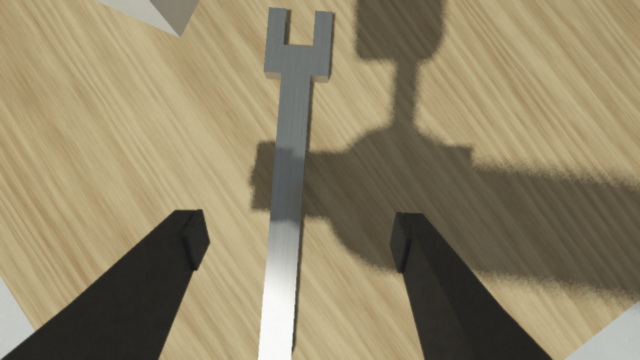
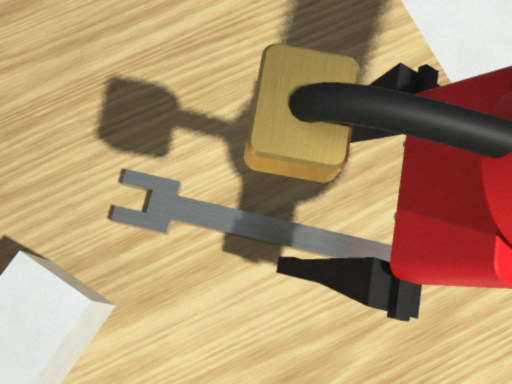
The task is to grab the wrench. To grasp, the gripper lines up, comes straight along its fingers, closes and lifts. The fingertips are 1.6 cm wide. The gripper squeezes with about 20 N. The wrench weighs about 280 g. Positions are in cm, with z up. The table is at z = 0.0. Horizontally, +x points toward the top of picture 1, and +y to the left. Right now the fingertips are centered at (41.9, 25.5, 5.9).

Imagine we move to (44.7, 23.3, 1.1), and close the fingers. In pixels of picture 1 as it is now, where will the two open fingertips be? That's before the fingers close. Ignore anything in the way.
(283, 167) and (408, 169)

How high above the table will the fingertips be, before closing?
1.1 cm

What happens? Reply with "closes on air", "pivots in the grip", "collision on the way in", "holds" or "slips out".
collision on the way in

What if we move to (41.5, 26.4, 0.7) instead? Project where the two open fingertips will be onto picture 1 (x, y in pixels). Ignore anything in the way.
(226, 225) and (351, 226)

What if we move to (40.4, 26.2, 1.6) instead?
(225, 248) and (357, 250)

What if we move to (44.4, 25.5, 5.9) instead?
(209, 159) and (391, 162)

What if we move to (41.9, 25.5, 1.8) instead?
(237, 218) and (370, 220)

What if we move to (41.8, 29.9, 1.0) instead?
(159, 219) and (287, 221)

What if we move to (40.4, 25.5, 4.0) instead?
(223, 257) and (381, 259)

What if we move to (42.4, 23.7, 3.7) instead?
(266, 210) and (418, 212)

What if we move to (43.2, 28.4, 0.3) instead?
(193, 194) and (314, 196)
